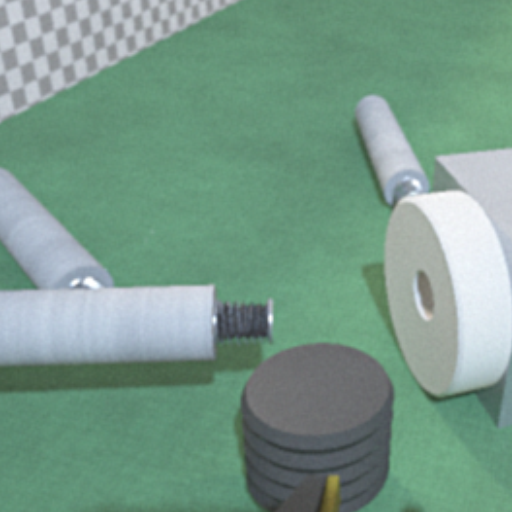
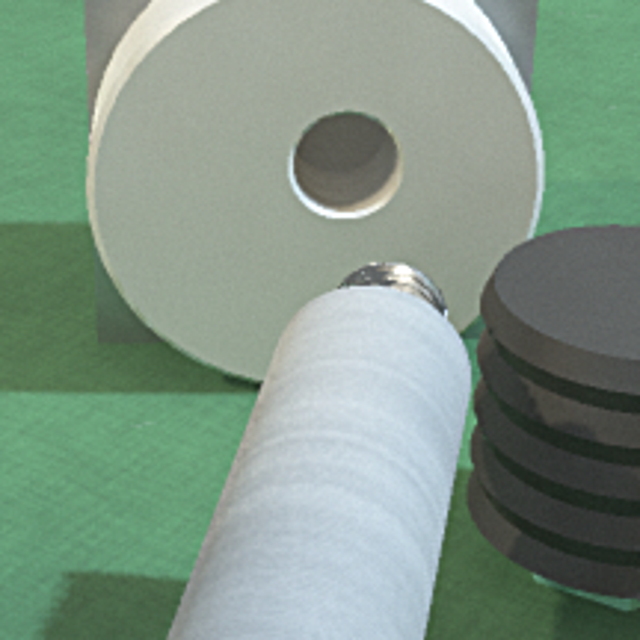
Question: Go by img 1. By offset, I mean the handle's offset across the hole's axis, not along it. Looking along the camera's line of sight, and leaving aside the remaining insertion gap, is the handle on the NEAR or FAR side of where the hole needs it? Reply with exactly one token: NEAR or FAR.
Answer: NEAR

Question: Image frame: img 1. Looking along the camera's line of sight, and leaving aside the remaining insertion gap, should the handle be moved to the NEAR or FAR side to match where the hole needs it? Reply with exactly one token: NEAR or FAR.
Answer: FAR

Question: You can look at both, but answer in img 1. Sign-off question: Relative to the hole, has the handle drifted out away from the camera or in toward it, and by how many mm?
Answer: In toward the camera, 1.8 mm

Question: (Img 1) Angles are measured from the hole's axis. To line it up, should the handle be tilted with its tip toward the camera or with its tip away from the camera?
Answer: Tilt it 9° with its tip away from the camera.

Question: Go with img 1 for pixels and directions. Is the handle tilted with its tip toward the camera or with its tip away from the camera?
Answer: It's tilted 9° with its tip toward the camera.

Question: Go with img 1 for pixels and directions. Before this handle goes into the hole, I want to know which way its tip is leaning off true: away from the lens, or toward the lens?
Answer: Toward the lens

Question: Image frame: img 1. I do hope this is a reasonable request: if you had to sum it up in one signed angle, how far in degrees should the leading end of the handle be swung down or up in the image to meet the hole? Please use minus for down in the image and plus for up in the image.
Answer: +9°

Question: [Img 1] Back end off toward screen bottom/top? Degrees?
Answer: Toward screen top, 9°
